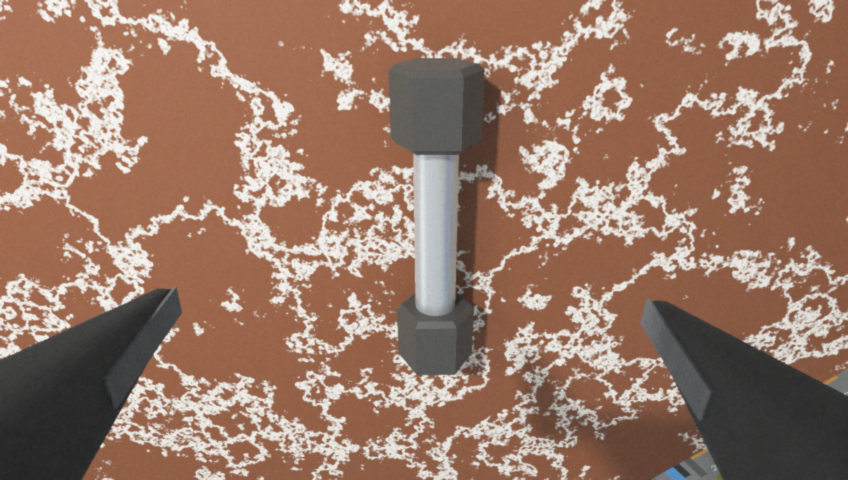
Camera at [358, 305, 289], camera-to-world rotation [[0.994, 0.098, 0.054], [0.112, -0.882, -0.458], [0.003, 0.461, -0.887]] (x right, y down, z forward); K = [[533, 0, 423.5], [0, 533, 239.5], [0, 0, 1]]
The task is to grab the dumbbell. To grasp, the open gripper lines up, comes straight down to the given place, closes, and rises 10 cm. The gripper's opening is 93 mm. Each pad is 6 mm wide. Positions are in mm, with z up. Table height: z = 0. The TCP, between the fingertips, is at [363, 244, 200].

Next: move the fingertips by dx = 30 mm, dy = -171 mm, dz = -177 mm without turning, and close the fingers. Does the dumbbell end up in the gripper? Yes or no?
No

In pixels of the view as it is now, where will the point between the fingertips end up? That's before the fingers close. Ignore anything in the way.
[435, 371]

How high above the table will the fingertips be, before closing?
23 mm

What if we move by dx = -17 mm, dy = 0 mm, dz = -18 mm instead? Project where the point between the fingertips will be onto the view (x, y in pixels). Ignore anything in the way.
[338, 254]

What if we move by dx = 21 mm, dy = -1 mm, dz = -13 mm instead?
[505, 284]

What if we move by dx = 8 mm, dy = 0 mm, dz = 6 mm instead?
[456, 327]
